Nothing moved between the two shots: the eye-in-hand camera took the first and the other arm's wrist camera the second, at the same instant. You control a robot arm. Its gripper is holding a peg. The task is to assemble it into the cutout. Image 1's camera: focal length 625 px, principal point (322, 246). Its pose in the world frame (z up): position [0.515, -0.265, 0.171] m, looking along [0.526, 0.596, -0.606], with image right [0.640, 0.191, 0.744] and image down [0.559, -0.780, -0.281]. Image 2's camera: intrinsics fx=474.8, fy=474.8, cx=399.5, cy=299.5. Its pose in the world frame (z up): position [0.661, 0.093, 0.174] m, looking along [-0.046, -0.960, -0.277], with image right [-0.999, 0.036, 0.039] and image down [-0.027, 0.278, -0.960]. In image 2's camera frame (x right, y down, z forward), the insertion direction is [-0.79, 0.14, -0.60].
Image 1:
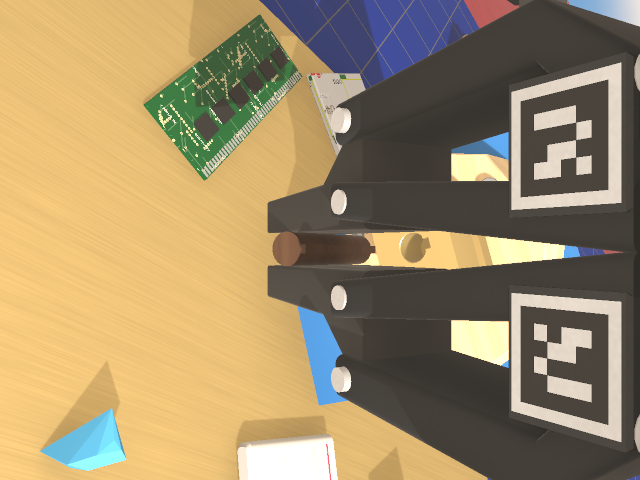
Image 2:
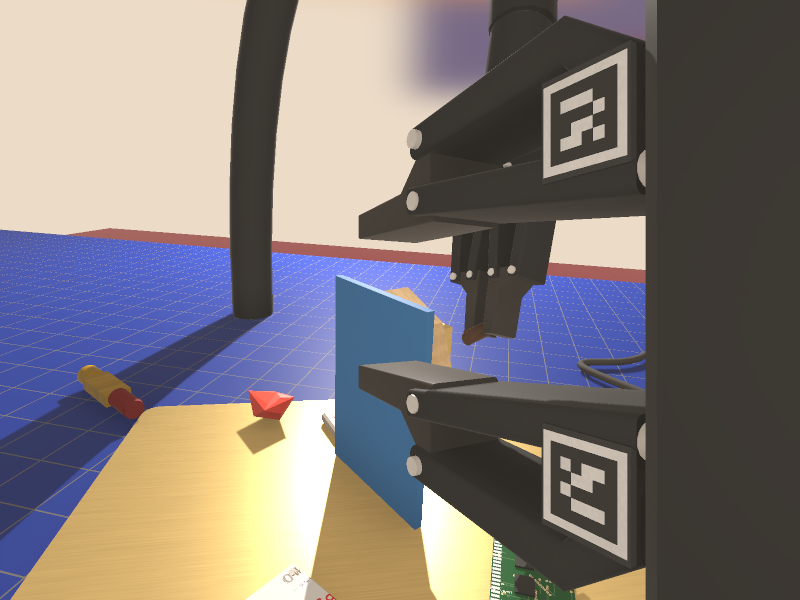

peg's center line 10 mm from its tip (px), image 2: (478, 333)
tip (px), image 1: (358, 249)
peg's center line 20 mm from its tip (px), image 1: (319, 249)
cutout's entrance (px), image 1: (412, 247)
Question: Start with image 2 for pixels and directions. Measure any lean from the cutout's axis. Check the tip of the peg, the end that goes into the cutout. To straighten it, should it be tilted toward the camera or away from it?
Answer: Toward the camera
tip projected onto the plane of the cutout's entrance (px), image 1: (404, 249)
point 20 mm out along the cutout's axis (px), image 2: (462, 336)
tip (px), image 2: (466, 339)
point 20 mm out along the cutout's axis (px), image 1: (373, 247)
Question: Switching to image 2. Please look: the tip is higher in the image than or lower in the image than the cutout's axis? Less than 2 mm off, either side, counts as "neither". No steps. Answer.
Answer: lower
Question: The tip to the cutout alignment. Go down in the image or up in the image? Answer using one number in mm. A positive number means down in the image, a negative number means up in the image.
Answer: -2
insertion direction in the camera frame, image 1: [0.63, 0.00, 0.78]
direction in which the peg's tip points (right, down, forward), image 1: [0.52, 0.01, 0.86]
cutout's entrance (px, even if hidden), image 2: (436, 342)
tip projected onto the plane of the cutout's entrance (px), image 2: (436, 347)
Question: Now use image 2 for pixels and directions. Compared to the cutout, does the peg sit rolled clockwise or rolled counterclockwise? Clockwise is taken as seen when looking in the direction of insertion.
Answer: clockwise
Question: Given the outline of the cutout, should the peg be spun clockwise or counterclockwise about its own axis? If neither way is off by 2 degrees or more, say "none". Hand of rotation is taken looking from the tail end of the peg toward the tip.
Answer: counterclockwise
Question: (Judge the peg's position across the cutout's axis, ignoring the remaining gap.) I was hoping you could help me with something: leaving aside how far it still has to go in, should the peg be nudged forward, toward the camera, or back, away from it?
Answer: forward
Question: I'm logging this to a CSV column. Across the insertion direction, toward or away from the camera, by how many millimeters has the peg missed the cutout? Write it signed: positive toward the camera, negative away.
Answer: -1
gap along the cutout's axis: 23 mm
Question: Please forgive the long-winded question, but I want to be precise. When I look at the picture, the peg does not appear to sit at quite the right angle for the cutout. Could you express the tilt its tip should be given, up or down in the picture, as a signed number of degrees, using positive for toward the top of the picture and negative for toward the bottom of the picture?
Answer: +7.8°
